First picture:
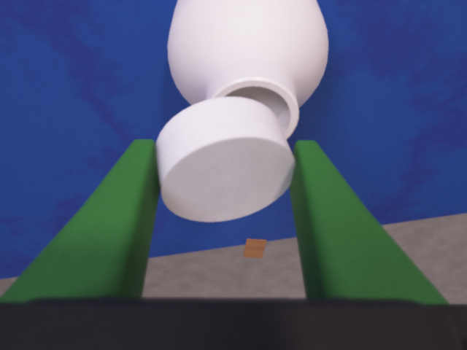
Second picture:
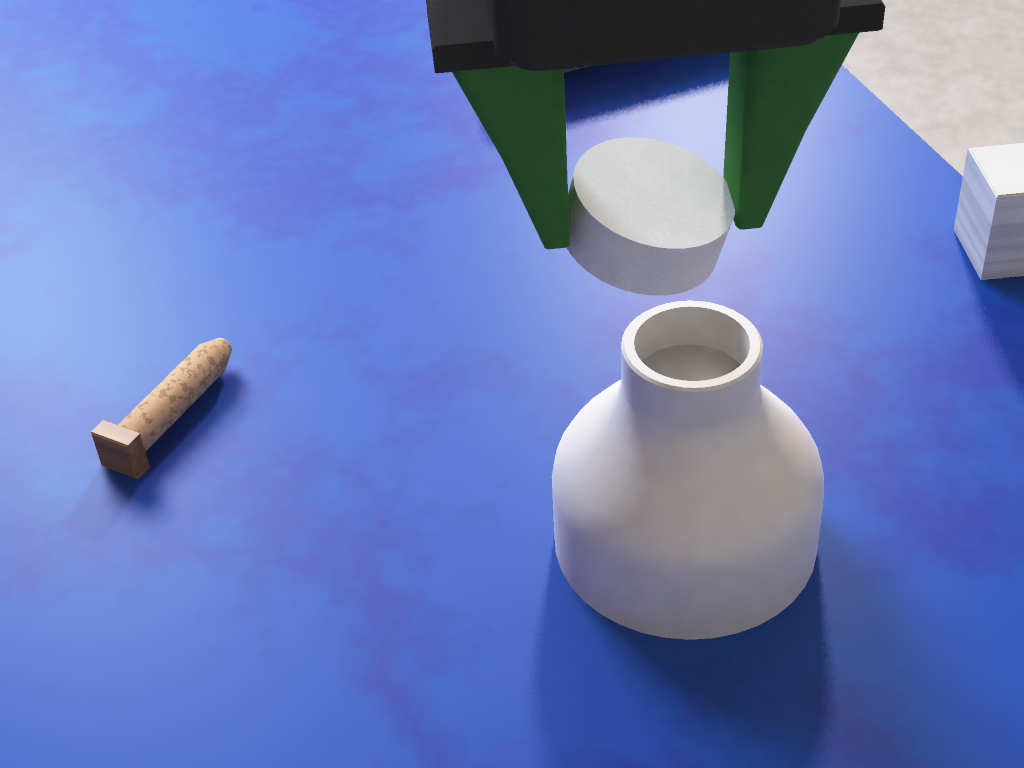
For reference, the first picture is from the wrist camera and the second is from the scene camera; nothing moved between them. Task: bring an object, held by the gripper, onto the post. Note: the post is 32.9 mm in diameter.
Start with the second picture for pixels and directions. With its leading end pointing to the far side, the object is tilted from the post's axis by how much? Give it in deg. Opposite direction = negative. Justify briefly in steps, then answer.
If it were straight, the object would be seen about 54° from end-on
It's seen about 50° from end-on
Its back end leans 54 - 50 = 4° to the near side, so its leading end points to the far side
Answer: 4
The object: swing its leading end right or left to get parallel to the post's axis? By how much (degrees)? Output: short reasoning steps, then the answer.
Leading end at [639, 239]
10 mm back along its center line: [649, 206]
If it were straight, that would be at [639, 202]
The difference has a component of 10.7 px right
At about 4.51 px/mm, that's 10.7 / 4.51 = 2.4 mm
Its back end leans asin(2.4 / 10) = 14° that way, so its leading end points left
Answer: 14° right
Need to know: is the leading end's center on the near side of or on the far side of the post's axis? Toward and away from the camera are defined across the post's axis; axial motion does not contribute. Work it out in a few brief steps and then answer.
The second picture: leading end at [639, 239], post at [691, 342]
The first picture: leading end at [219, 145], post at [251, 119]
Let g be the gap along the axis, d the offset away from the second picture's camera, and s the offset to the right in the second picture
s ≈ -12.6 mm
In the second picture it looks 23.1 mm out along the axis: 0.77 g + 0.64 d + 0.01 s = 23.1
In the first picture it looks 6.6 mm out along the axis: 0.6 g - 0.76 d + 0.24 s = 6.6
Solving: g = 24.6 mm, d = 6.7 mm
Answer: Far side
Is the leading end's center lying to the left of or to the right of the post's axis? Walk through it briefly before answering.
Leading end at [639, 239], post at [691, 342]
Gap along the axis ≈ 24.7 mm
Pushed straight on, it lands at [638, 323]
Its miss has a component of 53.8 px left
Scale that way ≈ 4.27 px/mm
Offset = 53.8 / 4.27 = 12.6 mm
Answer: Left
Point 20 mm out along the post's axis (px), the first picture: [254, 158]
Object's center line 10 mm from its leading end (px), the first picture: [226, 171]
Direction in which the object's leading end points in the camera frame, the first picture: [-0.22, -0.78, 0.59]
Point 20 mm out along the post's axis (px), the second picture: [694, 274]
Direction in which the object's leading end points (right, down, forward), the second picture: [-0.18, 0.66, 0.73]
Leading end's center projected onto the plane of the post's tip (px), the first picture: [220, 97]
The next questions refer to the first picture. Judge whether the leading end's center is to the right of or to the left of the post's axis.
Left
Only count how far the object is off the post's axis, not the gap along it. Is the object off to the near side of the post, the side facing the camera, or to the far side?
near
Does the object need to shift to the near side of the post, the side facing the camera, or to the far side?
far
